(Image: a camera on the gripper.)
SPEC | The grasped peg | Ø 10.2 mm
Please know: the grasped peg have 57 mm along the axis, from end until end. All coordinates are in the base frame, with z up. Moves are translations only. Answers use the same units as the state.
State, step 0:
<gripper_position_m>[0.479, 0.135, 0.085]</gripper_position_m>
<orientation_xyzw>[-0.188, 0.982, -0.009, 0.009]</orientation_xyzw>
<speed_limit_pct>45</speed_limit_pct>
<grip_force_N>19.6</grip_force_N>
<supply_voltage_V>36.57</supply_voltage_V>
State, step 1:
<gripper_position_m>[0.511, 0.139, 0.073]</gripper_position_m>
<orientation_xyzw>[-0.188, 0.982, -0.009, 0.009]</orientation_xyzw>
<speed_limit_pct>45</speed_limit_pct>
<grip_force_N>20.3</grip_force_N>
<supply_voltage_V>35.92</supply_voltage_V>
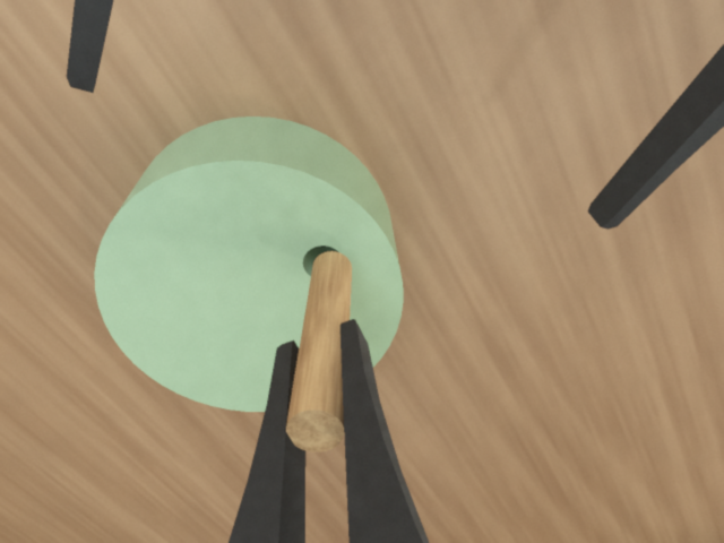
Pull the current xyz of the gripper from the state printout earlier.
[0.511, 0.139, 0.073]
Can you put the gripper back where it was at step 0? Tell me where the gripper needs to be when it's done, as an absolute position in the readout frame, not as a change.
[0.479, 0.135, 0.085]
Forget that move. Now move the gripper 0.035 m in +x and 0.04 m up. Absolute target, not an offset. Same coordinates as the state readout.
[0.546, 0.139, 0.113]
